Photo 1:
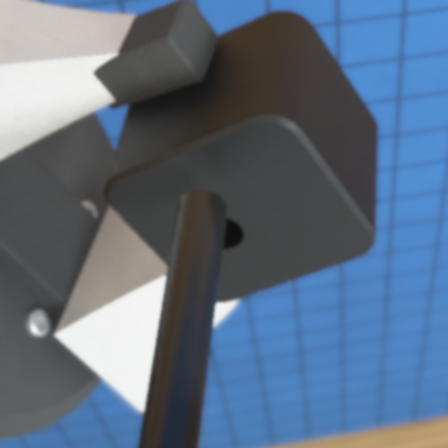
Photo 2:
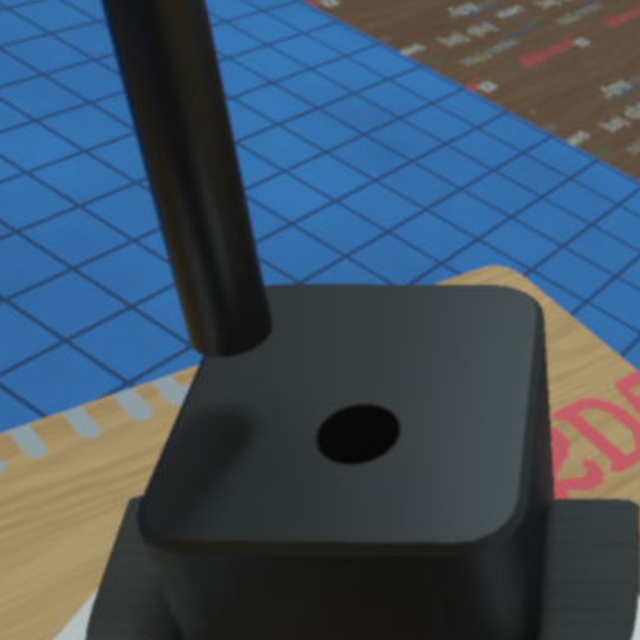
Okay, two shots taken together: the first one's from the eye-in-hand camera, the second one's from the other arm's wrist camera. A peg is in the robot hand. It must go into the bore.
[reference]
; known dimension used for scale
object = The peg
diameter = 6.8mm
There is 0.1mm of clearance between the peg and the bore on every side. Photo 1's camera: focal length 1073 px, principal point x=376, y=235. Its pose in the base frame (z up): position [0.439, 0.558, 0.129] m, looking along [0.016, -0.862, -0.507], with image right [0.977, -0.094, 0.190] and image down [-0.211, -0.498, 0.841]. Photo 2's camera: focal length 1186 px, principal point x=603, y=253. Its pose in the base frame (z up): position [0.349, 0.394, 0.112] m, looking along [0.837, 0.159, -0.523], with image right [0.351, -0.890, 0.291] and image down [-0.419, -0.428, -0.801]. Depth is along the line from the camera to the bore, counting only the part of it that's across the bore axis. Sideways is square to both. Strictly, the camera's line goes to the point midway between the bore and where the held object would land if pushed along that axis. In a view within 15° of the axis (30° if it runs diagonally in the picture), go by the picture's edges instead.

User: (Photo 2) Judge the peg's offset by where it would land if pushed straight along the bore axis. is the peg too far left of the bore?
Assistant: yes
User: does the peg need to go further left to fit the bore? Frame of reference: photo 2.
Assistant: no
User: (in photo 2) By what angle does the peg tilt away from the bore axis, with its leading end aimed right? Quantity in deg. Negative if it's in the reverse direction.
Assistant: -1
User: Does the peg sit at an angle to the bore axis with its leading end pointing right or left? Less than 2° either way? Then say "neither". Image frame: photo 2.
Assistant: neither
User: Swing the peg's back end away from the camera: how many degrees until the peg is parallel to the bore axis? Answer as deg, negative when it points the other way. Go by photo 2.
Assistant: -1
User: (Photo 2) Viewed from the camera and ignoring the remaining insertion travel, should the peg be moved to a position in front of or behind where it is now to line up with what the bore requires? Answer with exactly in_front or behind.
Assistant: in_front
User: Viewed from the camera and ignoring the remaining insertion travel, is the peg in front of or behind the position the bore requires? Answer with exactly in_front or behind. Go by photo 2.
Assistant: behind
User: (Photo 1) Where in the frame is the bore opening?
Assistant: x=220, y=233
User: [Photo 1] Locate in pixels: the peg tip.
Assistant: x=202, y=207
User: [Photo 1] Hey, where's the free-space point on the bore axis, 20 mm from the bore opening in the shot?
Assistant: x=203, y=336
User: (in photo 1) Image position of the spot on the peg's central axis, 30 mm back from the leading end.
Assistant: x=177, y=382
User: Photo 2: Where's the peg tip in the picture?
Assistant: x=231, y=331
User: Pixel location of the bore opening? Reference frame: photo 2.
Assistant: x=358, y=433
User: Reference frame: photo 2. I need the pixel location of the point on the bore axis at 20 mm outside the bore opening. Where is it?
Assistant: x=320, y=242
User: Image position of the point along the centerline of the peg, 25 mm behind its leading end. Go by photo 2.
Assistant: x=168, y=60
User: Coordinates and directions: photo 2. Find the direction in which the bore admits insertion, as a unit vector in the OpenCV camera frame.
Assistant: [0.01, 0.80, 0.61]
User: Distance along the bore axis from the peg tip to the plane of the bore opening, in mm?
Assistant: 6.8 mm
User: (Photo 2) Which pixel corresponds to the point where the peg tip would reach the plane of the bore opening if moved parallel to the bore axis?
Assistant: x=247, y=390
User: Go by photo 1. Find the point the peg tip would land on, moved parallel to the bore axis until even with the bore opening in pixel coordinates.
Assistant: x=209, y=174
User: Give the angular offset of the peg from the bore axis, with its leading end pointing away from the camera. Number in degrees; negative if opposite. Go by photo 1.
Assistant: 1
